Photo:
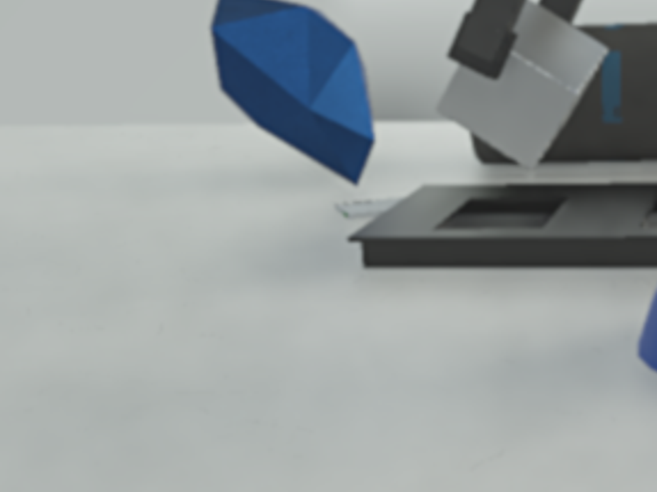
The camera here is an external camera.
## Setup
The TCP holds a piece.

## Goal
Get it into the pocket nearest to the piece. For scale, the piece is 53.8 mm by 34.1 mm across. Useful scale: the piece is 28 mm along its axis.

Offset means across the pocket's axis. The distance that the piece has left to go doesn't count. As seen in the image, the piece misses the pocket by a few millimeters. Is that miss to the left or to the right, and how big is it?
To the right, 1.4 mm
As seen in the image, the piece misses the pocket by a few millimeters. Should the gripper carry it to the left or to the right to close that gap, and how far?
To the left, 1.4 mm
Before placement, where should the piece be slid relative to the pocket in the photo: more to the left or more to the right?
It should be slid more to the left.
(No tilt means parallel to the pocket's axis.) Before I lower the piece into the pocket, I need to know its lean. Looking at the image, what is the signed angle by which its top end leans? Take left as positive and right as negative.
-30°
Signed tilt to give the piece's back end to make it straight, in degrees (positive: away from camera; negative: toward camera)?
+17°
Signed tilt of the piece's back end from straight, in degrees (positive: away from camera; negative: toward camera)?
-17°
